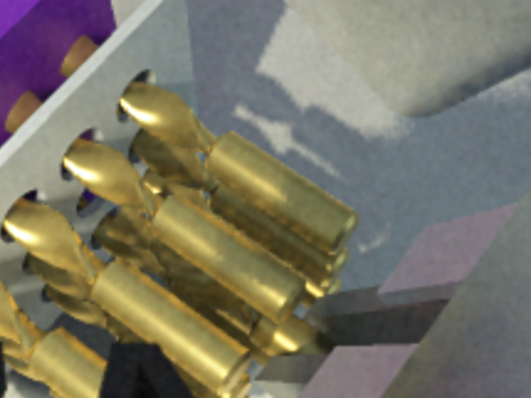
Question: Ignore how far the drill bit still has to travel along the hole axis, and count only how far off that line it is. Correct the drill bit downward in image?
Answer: No
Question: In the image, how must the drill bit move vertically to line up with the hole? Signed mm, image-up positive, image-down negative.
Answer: +1 mm
